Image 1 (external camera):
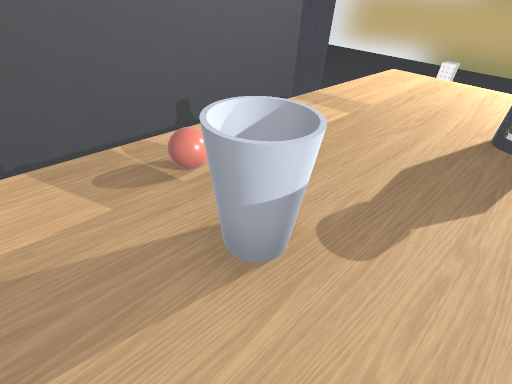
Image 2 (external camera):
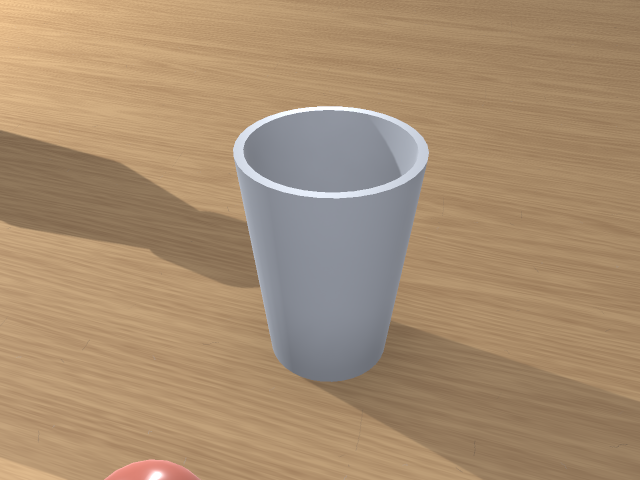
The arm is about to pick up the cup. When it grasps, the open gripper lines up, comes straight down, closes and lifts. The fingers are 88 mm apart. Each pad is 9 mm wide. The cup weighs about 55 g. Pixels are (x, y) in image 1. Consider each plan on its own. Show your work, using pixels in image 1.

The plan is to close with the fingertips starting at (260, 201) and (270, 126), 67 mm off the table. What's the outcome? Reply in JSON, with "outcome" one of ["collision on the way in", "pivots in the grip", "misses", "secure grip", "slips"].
Way in: clear.
The fingers overlap it by 25 mm from their tips.
Width at the pads: 66 mm
Once gripped, the pads press on it head-on.
Weight: about 55 g
Center of mass: (258, 187), 4 mm horizontally from the middle of where it's gripped
The pads can hold that.
Answer: {"outcome": "secure grip"}

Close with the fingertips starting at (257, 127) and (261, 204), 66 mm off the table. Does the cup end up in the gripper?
Way in: clear.
The fingers overlap it by 26 mm from their tips.
Width at the pads: 66 mm
Once gripped, the pads press on it head-on.
Weight: about 55 g
Center of mass: (258, 187), 2 mm horizontally from the middle of where it's gripped
The pads can hold that.
Answer: Yes

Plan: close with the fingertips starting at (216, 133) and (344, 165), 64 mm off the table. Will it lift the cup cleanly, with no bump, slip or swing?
Way in: clear.
The fingers overlap it by 27 mm from their tips.
Width at the pads: 60 mm
Once gripped, the pads press on it about 20° from head-on.
Weight: about 55 g
Center of mass: (258, 187), 19 mm horizontally from the middle of where it's gripped
The pads can hold that.
Answer: Yes

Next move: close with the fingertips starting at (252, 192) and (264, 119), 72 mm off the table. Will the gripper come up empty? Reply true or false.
Way in: clear.
The fingers overlap it by 20 mm from their tips.
Width at the pads: 67 mm
Once gripped, the pads press on it about 5° from head-on.
Weight: about 55 g
Center of mass: (258, 187), 4 mm horizontally from the middle of where it's gripped
The pads can hold that.
Answer: false
